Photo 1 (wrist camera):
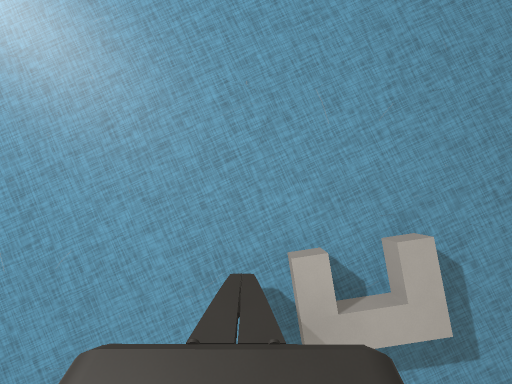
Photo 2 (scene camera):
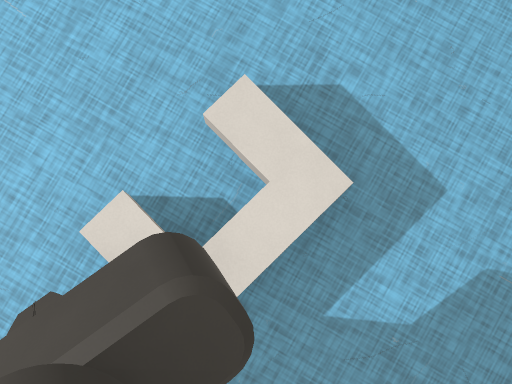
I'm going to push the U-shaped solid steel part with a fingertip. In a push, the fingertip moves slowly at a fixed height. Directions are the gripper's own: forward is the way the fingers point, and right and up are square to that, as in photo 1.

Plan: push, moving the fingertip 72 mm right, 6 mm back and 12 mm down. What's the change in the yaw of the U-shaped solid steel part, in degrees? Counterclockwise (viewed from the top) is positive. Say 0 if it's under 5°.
0

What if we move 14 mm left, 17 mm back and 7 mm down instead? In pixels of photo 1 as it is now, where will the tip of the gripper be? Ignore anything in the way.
[217, 306]

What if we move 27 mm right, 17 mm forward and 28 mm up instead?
[282, 225]
